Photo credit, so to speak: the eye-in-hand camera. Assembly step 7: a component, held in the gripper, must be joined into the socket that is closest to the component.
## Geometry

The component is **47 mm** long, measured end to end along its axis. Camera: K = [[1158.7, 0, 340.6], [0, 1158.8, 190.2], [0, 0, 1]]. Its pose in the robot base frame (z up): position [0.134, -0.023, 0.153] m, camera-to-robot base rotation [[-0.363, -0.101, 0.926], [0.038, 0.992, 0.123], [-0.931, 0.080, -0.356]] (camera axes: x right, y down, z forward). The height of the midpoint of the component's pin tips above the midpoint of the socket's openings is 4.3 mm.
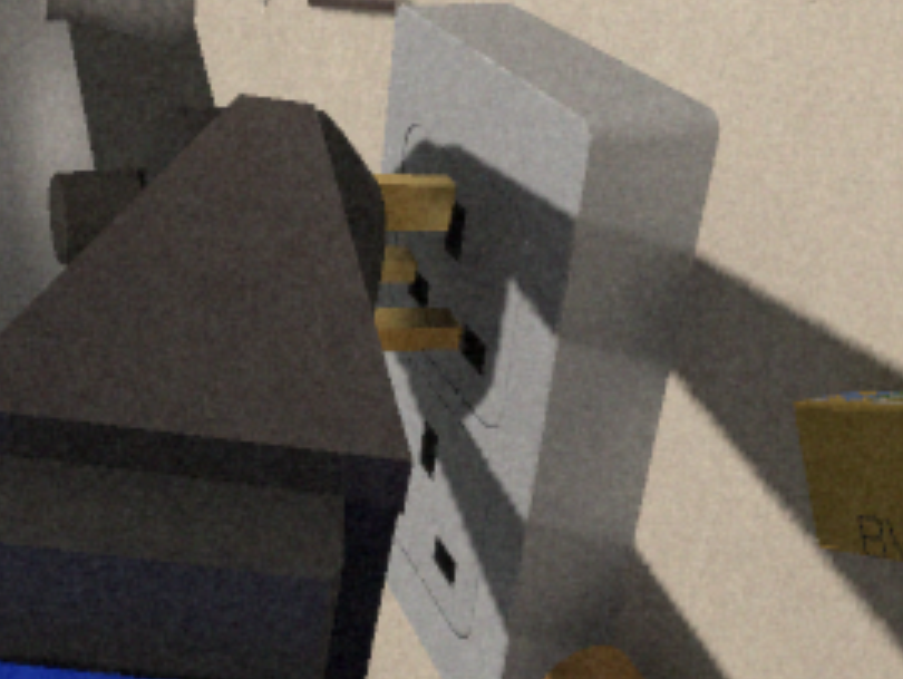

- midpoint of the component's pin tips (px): (442, 243)
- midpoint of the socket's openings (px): (450, 269)
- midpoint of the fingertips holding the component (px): (261, 234)
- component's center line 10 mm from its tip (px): (385, 243)
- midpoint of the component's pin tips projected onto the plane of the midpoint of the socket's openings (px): (465, 241)

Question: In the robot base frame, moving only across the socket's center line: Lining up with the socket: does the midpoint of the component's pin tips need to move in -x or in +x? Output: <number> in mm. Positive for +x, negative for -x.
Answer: 6.1

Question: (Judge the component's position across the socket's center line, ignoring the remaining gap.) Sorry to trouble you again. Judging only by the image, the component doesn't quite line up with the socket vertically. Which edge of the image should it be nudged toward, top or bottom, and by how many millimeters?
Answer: Bottom, 4.4 mm

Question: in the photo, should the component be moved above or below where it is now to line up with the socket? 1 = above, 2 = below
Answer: 2

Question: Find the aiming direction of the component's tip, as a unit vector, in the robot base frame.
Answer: [-0.08, 0.09, -0.99]

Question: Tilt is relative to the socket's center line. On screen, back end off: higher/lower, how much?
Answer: Higher, 6°

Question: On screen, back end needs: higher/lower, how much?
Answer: Lower, 6°

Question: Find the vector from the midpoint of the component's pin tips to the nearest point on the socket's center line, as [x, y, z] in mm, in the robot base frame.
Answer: [6.1, 5.7, 0.0]

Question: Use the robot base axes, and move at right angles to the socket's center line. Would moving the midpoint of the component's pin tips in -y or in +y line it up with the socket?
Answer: +y

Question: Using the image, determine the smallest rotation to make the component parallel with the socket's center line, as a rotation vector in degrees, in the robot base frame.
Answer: [-5, -4, 0]

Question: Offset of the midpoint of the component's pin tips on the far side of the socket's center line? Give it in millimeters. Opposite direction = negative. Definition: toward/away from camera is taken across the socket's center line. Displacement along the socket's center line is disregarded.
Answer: -7.2

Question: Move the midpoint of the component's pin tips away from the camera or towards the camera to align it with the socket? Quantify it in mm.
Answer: away, 7.2 mm
